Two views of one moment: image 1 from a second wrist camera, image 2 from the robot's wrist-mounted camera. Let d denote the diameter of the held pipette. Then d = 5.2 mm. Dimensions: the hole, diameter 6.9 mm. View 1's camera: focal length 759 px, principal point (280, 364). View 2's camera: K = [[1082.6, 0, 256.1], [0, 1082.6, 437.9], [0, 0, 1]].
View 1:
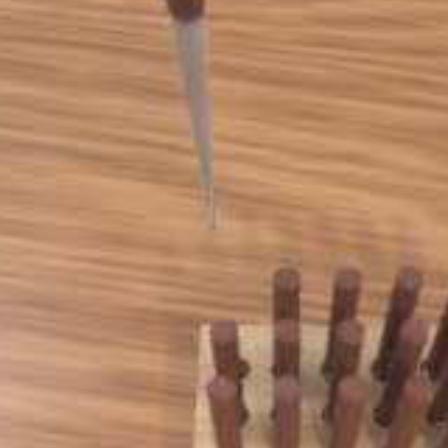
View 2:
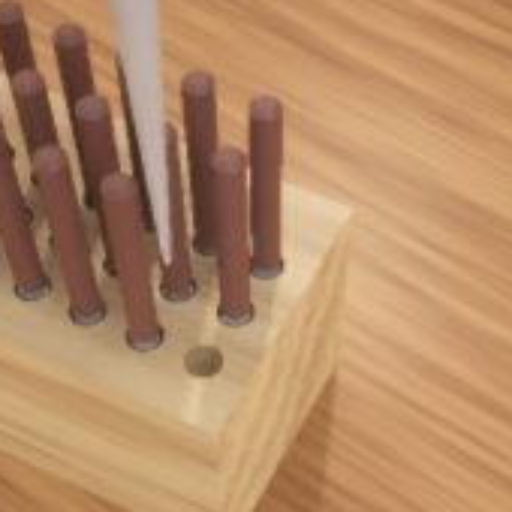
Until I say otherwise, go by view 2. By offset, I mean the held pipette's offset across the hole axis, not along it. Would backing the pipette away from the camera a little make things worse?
No
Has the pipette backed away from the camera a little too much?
No
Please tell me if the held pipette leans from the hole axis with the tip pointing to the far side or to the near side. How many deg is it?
0.7° to the far side
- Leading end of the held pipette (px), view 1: (214, 228)
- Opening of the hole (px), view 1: (235, 369)
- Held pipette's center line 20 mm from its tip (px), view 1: (204, 153)
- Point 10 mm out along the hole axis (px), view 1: (233, 348)
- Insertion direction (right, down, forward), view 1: [0.00, 0.47, 0.88]
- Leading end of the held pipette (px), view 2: (167, 261)
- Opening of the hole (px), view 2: (203, 361)
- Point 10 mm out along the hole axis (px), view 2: (200, 327)
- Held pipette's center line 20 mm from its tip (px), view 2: (153, 156)
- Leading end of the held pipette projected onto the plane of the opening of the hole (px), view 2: (186, 411)
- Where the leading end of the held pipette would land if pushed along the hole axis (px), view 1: (226, 332)
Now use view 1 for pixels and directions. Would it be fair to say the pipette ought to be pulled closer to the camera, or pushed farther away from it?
pulled
